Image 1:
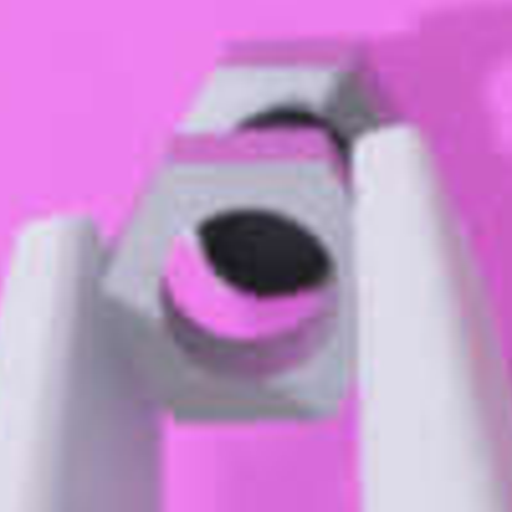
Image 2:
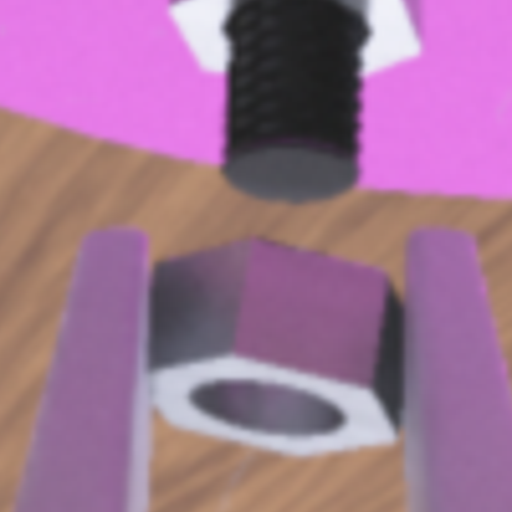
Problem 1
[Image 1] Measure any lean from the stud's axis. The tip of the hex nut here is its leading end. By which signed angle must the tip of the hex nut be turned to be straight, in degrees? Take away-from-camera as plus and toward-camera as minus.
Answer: -4°
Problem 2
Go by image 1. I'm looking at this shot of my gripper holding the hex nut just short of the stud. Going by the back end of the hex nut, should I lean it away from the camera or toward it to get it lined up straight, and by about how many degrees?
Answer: Away from the camera, 4°
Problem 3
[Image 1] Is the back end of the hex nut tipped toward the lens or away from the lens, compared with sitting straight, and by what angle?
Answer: Toward the lens, 4°
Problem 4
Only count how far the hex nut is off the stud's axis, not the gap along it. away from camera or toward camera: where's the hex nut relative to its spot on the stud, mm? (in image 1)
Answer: toward camera, 0.7 mm
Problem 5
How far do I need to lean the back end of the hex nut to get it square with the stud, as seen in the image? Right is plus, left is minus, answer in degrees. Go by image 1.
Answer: -5°
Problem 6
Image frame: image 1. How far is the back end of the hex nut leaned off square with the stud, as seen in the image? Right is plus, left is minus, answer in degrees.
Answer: 5°
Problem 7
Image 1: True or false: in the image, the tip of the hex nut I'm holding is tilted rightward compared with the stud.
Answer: False
